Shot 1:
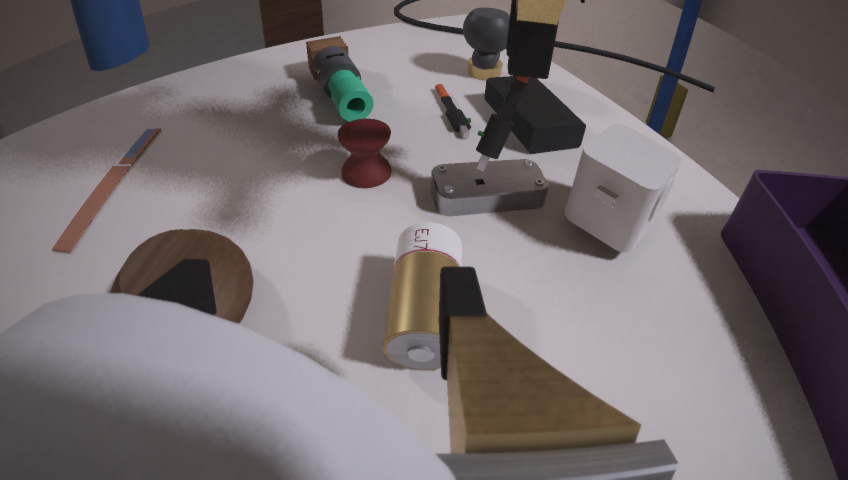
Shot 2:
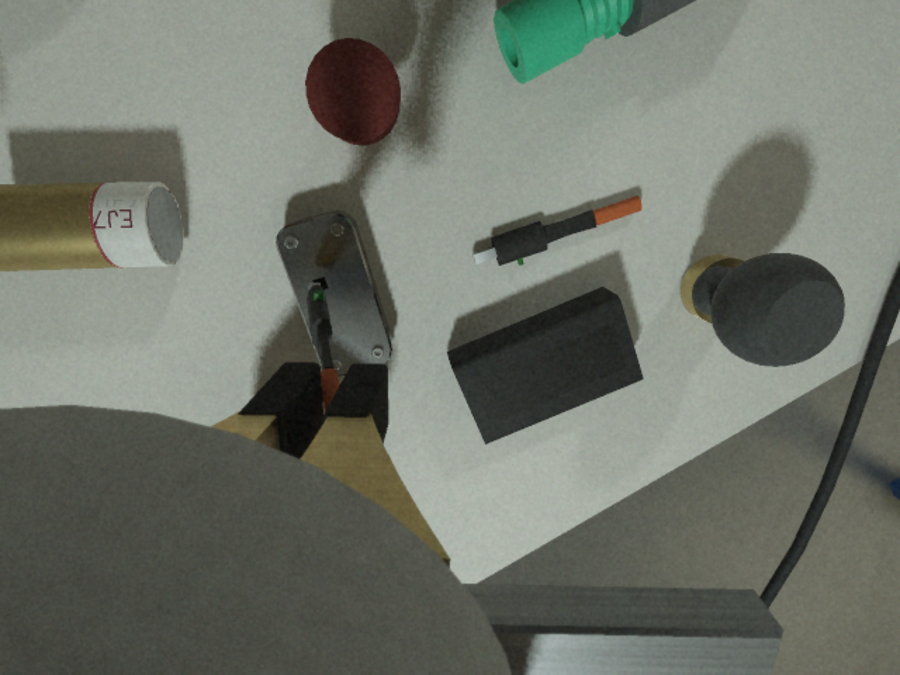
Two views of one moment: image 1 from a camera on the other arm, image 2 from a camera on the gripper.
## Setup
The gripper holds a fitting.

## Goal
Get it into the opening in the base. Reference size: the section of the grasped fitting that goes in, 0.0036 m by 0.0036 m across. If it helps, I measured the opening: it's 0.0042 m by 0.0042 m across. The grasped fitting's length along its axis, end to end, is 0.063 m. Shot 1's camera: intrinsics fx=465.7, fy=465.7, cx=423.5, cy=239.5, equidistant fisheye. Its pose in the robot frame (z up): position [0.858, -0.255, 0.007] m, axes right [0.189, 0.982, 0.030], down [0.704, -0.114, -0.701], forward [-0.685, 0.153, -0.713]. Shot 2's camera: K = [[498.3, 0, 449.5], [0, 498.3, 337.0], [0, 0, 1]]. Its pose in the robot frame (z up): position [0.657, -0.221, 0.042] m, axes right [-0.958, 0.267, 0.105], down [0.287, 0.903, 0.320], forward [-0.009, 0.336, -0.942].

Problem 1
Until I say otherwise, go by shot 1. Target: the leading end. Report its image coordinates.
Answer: (479, 168)

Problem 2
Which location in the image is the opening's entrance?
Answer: (479, 181)

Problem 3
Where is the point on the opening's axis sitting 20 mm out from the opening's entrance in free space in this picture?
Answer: (484, 147)

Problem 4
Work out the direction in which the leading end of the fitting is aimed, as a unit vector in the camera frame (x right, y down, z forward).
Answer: [-0.34, 0.77, 0.54]

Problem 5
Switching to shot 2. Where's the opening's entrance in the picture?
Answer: (320, 284)

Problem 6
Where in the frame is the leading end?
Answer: (314, 287)

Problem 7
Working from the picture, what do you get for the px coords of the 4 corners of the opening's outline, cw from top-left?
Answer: (312, 280), (324, 276), (328, 288), (316, 291)

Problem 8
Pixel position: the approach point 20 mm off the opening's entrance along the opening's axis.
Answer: (311, 298)

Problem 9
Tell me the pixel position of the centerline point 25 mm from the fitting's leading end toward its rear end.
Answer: (321, 330)

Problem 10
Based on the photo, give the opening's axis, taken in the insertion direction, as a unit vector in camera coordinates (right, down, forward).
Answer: [-0.10, -0.32, 0.94]

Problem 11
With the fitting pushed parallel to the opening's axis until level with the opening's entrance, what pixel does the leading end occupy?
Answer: (318, 282)

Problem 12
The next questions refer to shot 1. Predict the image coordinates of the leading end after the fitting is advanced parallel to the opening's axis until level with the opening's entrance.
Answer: (478, 182)

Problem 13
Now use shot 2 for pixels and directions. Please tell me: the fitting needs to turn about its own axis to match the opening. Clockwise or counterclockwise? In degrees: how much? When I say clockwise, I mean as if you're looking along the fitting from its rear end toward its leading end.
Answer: Hard to tell from this view: somewhere between 7° counterclockwise and 38° counterclockwise. I'd look again from closer, or from another side.

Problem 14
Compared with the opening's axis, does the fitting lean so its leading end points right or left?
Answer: left

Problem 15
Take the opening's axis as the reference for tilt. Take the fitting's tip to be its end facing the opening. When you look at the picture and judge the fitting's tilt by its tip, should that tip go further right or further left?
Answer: The tip should go further right.

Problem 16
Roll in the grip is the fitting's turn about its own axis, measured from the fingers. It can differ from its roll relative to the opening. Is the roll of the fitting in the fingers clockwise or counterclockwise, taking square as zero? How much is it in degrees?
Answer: Can't tell exactly from this view: somewhere between 18° clockwise and 13° counterclockwise. A closer look or another angle would help.

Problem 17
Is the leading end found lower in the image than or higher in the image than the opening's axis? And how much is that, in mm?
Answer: 0.8 mm higher

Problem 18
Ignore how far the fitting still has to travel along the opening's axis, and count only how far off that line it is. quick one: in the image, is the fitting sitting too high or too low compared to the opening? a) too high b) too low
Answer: a

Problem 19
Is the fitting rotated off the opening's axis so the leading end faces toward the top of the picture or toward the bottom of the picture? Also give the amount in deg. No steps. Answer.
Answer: 17° up

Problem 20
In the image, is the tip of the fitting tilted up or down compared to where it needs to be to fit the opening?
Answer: up

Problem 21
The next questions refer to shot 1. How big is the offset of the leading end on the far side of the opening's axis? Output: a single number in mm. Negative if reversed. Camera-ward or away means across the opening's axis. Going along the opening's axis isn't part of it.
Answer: -0.8

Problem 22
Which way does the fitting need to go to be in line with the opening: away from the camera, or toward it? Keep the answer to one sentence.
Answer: It needs to go away from the camera.
